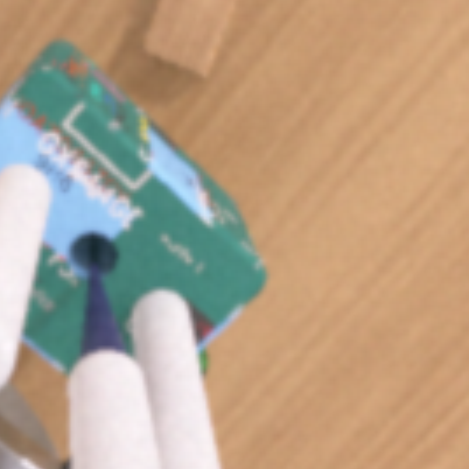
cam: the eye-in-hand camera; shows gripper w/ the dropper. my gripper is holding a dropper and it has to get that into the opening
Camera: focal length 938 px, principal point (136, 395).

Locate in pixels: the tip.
(93, 268)

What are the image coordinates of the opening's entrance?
(92, 256)

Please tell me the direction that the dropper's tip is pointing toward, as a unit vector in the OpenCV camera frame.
[-0.08, -0.47, 0.88]

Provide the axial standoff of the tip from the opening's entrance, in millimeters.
0.4 mm

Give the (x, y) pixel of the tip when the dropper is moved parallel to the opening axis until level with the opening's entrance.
(93, 268)

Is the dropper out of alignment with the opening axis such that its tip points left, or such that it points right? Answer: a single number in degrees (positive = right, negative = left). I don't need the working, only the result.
-3

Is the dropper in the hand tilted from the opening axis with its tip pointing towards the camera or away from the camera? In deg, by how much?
Towards, 2°

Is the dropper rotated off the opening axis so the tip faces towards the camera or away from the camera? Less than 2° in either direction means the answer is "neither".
neither

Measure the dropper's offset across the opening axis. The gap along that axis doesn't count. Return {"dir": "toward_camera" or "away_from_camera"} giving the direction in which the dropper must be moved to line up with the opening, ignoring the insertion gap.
{"dir": "toward_camera"}

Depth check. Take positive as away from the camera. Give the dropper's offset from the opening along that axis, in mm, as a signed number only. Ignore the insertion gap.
+2.3
